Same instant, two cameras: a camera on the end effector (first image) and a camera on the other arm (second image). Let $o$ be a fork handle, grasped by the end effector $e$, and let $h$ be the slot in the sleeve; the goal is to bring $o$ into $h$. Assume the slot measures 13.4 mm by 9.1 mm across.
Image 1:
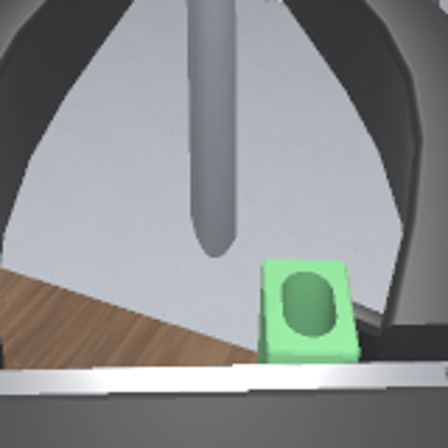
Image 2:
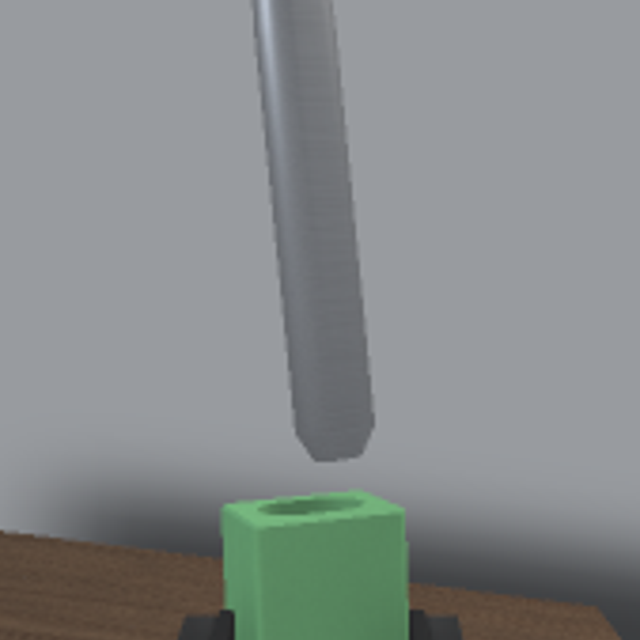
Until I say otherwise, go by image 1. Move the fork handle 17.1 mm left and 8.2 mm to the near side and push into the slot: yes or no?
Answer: No. That move goes the wrong way. Swing the fork handle's back end 2° right and 3° to the far side, pivoting on its leading end. Twist it 13° clockwise, as seen from its back end. Move the fork handle 17.1 mm right and 8.2 mm to the near side. Then push it straight in.
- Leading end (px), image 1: x=213, y=241
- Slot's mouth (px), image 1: x=308, y=302
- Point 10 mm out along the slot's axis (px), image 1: x=311, y=252
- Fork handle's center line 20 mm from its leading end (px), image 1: x=212, y=147
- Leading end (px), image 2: x=338, y=458
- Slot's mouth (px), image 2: x=311, y=506
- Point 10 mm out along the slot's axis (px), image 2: x=308, y=425
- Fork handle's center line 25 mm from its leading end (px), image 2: x=319, y=275
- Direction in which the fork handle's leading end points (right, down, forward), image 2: [0.10, 0.99, 0.06]
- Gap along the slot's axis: 2.9 mm
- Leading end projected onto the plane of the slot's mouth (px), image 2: x=339, y=479
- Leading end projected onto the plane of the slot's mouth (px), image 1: x=213, y=255
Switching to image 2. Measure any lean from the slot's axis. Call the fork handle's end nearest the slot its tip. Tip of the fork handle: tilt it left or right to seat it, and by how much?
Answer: Left by 4°
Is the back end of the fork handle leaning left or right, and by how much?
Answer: Left, 4°
